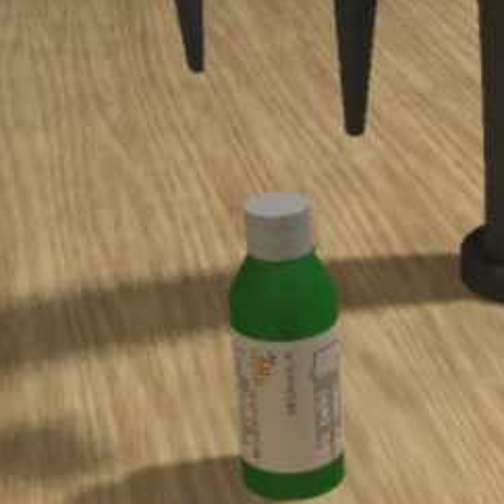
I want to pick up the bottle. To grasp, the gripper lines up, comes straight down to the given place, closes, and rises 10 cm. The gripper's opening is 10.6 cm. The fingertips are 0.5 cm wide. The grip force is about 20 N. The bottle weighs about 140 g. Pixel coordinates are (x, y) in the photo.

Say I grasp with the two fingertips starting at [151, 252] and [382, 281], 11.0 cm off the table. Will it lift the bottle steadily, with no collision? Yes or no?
No
